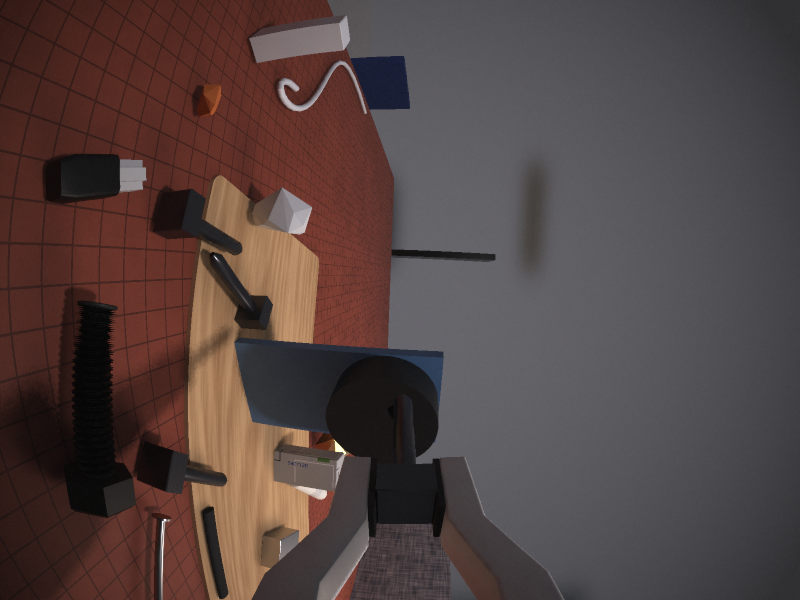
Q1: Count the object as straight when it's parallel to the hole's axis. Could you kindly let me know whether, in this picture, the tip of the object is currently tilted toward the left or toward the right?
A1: The tip is tilted toward the left.
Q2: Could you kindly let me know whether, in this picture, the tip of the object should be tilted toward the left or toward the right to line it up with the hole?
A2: The tip should be tilted toward the right.
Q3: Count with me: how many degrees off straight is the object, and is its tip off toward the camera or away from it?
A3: 3 degrees, away from the camera.
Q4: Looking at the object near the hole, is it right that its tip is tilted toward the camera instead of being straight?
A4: No
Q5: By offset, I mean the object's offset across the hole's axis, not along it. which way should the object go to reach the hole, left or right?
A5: left
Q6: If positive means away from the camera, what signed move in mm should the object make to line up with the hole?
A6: +22 mm
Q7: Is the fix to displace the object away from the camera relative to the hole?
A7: Yes
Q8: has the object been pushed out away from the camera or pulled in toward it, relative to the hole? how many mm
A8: pulled in toward the camera, 22 mm
